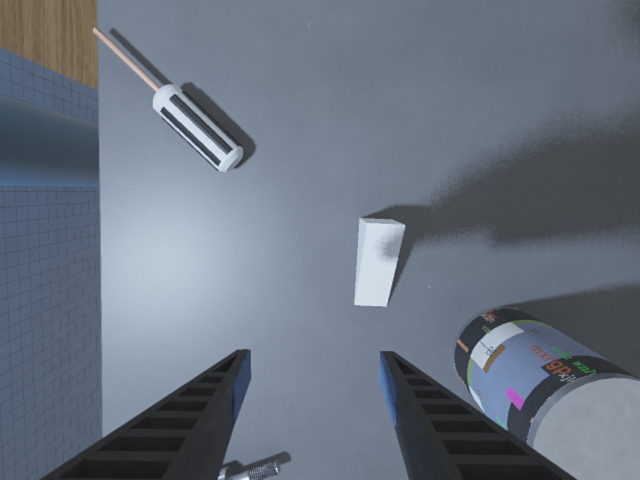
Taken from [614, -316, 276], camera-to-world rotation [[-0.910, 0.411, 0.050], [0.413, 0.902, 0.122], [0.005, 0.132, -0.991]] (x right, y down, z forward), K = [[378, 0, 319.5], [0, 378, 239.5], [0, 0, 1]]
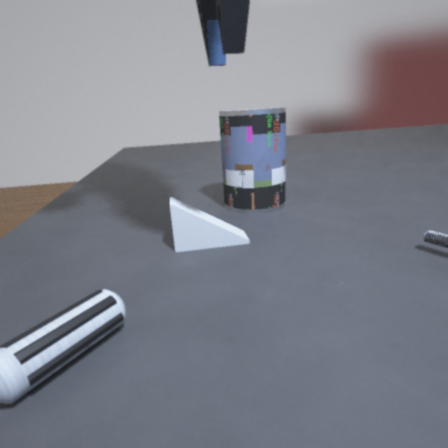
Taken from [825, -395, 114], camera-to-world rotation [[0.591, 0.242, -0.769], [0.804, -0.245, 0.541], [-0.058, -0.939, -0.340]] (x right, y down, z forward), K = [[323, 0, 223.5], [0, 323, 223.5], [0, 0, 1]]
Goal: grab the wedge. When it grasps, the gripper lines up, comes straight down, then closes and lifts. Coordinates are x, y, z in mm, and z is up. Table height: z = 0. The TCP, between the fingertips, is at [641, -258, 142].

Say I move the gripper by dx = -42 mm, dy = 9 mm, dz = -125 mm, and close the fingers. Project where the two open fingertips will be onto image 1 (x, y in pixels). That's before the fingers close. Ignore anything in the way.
[342, 269] and [410, 270]

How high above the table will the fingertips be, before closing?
17 mm

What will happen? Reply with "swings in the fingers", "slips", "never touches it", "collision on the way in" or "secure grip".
secure grip

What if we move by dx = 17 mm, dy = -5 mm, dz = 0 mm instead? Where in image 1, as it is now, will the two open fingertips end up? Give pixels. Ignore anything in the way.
[203, 371] and [331, 372]

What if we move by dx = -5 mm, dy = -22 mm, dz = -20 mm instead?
[248, 292] and [363, 294]

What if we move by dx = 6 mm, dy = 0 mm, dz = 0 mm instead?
[235, 370] and [363, 372]

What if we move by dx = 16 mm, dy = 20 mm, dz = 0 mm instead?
[236, 424] and [361, 426]

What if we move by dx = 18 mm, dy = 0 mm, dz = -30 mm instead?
[226, 350] and [332, 351]

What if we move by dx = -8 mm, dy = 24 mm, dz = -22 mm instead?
[301, 381] and [410, 382]

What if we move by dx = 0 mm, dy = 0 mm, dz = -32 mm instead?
[263, 332] and [368, 333]
